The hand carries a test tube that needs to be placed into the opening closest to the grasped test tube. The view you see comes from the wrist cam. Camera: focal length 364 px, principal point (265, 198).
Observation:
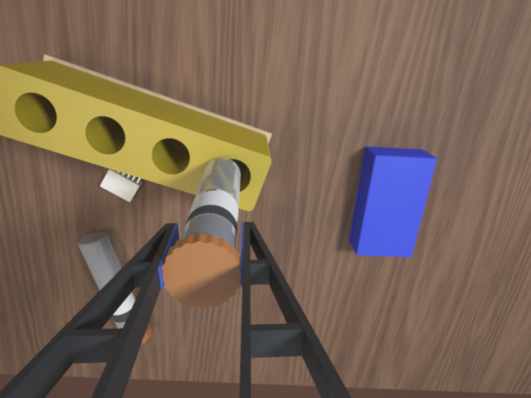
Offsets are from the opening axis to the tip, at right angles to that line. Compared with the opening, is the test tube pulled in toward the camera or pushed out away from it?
Pulled in

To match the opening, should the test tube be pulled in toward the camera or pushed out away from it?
Pushed out

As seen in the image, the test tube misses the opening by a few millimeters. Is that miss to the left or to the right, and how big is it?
To the left, 6 mm

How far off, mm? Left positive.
6 mm
